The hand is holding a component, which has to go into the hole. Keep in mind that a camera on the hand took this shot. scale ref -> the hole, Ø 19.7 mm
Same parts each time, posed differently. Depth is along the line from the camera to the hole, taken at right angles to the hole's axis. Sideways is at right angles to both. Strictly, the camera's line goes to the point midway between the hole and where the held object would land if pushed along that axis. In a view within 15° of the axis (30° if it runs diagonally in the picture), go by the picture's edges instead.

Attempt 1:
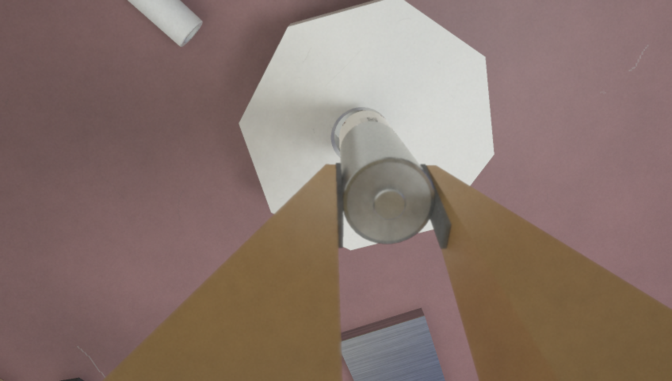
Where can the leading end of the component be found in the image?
[365, 137]

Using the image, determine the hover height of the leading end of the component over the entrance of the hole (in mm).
11 mm

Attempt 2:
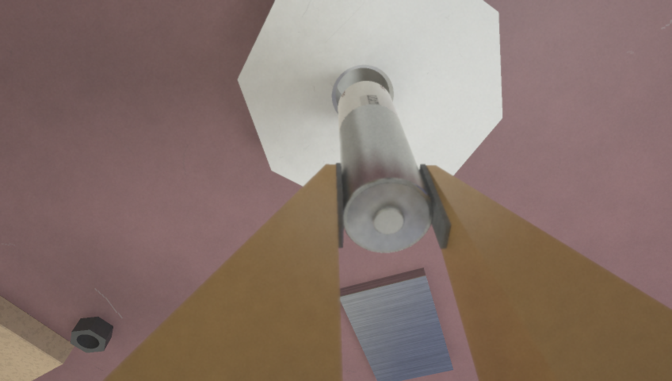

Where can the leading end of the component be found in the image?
[365, 107]

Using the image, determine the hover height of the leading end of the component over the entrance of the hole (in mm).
12 mm
